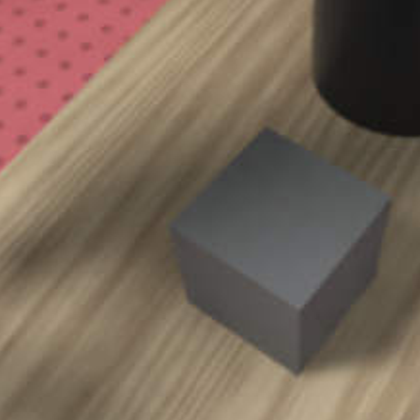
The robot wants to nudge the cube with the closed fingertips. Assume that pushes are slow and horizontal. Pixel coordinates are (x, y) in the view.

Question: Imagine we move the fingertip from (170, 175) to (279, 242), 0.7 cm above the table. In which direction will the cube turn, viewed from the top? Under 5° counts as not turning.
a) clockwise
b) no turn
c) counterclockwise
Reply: a

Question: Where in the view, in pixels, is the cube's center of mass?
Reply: (282, 253)

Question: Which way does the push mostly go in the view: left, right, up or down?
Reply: right
